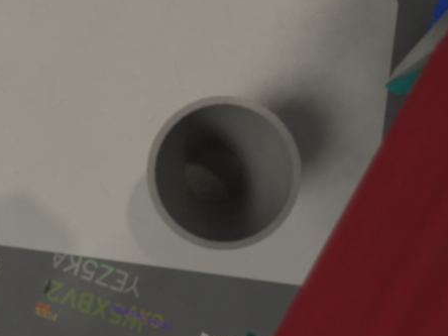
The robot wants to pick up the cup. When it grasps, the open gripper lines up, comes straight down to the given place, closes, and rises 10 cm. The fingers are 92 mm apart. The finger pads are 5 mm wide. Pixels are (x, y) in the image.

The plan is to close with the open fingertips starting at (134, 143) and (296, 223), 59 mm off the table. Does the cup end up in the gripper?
Yes.
